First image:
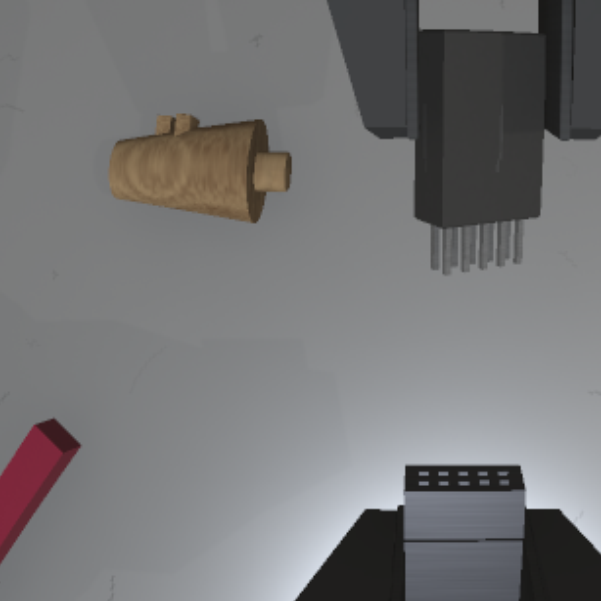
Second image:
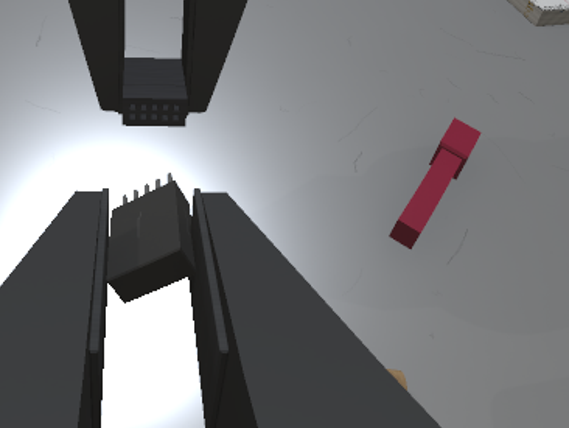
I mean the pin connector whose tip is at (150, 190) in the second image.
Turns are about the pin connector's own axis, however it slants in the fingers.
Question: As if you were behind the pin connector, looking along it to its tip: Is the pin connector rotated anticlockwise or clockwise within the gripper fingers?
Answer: anticlockwise
